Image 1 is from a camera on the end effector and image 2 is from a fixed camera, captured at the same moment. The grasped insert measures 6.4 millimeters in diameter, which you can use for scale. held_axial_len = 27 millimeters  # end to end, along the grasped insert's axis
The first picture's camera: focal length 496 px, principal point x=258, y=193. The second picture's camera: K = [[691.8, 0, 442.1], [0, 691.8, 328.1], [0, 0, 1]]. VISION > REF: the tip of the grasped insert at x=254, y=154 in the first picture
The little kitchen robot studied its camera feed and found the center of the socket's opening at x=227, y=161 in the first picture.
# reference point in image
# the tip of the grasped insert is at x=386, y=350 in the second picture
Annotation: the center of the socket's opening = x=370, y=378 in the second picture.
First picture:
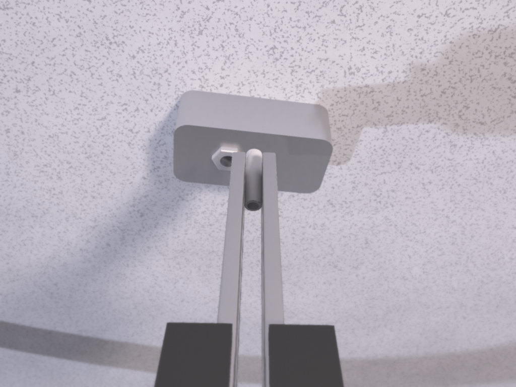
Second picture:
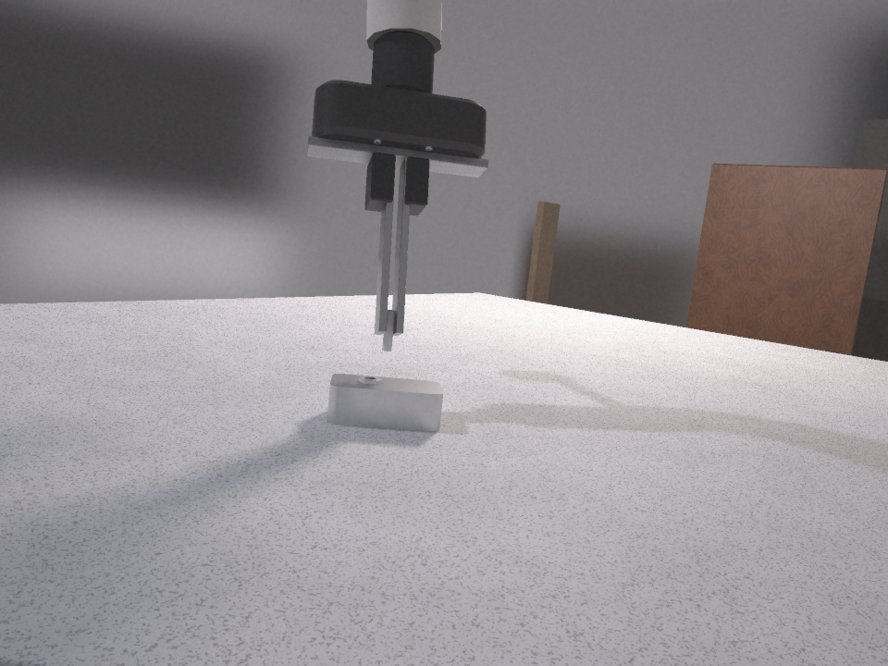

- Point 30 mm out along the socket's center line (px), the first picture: x=224, y=213
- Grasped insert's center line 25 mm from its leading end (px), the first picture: x=253, y=201
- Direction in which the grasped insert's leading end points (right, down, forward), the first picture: [0.01, -0.75, 0.66]
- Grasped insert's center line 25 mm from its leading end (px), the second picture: x=390, y=313
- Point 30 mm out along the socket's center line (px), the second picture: x=374, y=332
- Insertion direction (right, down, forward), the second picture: [-0.11, 0.98, 0.14]
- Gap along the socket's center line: 1.50 cm
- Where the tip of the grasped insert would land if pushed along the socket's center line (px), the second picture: x=384, y=372
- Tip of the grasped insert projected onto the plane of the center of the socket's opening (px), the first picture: x=254, y=129
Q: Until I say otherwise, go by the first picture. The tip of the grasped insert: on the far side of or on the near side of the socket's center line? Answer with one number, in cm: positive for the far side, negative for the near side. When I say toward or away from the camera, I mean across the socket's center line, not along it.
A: -1.98
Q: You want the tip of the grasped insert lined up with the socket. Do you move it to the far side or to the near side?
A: Far side
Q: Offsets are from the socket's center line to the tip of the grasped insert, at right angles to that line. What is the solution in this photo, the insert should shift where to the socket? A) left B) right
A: A
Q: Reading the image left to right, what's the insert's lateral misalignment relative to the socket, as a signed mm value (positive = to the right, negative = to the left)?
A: +11.0 mm
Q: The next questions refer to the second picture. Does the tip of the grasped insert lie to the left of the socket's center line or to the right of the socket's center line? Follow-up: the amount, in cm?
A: Right, 0.88 cm
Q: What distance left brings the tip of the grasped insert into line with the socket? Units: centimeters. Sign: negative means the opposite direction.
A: 0.88
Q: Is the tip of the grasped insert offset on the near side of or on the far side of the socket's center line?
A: Far side
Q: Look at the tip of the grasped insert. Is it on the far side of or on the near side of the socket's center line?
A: Far side
